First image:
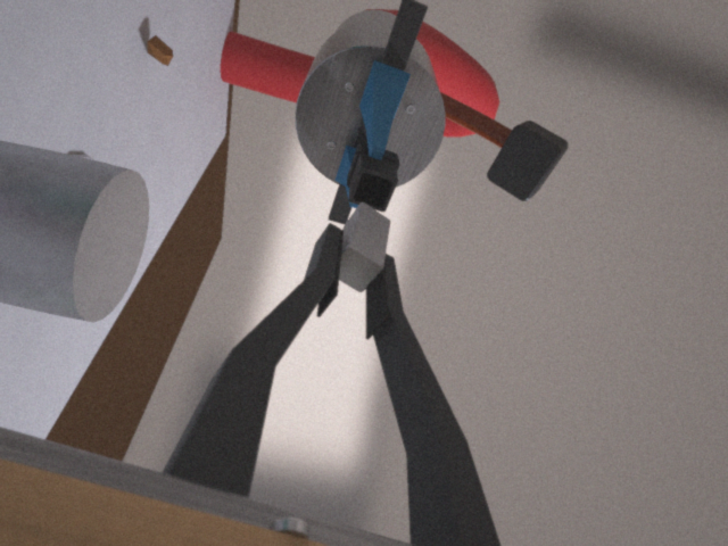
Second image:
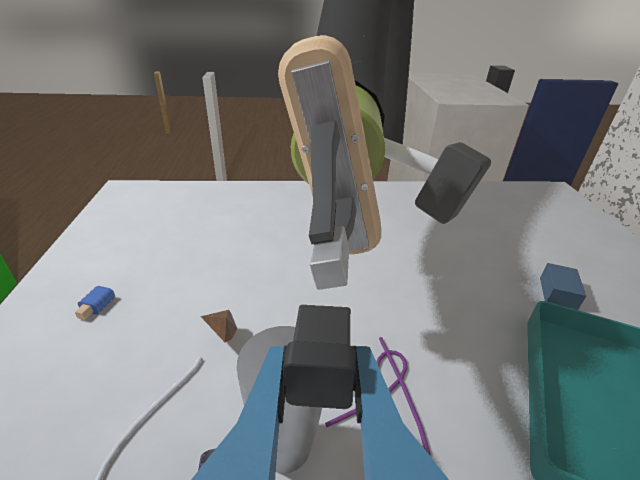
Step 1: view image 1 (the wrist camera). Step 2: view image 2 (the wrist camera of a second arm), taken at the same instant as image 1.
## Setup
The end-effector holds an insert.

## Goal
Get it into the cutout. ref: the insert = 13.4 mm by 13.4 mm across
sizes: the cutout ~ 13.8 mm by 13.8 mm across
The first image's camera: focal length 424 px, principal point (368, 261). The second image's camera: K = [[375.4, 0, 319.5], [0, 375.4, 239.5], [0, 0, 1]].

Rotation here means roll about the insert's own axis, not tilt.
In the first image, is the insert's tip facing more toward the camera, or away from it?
Away

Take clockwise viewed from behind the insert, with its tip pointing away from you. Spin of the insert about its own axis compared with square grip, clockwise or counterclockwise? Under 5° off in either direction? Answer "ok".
ok

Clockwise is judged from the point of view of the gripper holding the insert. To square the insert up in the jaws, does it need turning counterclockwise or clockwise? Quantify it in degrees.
Clockwise, 0.1°
